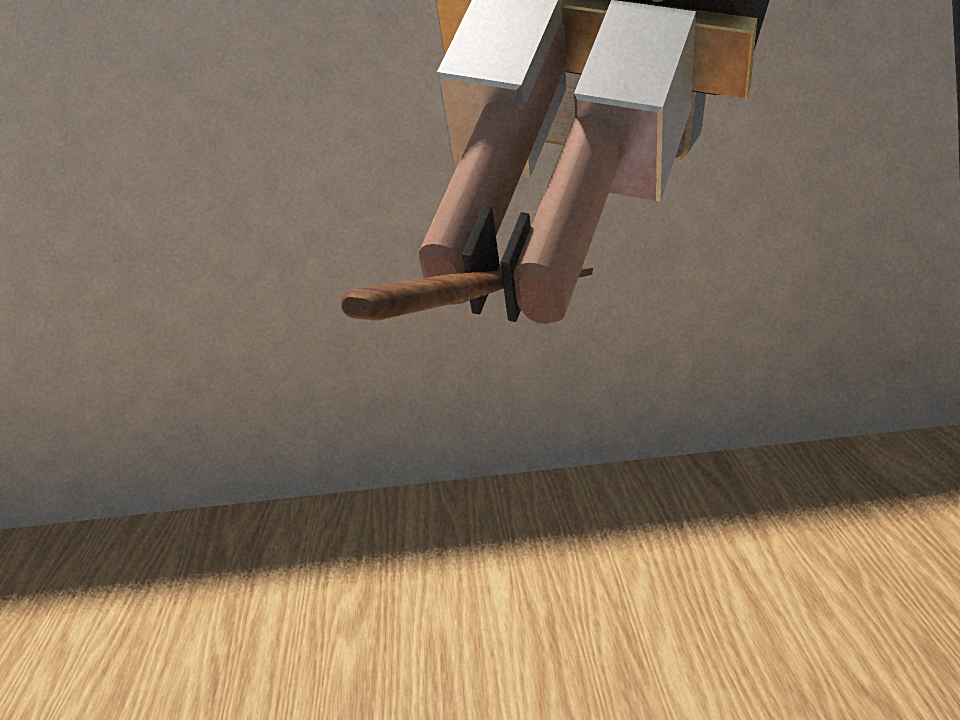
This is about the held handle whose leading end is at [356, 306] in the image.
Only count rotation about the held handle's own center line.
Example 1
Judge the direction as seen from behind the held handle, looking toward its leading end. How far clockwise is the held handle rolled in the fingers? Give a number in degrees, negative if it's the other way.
5
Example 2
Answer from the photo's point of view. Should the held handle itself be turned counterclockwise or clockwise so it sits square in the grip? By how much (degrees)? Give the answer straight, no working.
clockwise, 5°
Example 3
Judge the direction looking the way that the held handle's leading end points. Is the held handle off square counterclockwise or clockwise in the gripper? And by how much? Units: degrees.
clockwise, 5°
